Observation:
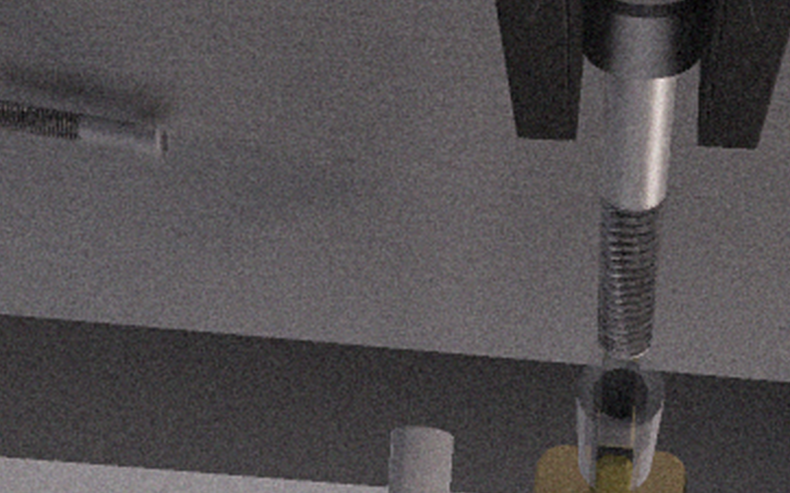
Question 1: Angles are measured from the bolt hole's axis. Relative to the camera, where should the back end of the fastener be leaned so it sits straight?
Toward the camera

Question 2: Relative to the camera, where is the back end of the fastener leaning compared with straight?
Away from the camera

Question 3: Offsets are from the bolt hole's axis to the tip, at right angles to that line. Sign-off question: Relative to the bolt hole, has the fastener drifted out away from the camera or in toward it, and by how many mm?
In toward the camera, 3.7 mm

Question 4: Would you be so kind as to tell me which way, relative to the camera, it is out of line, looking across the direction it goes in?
Toward the camera
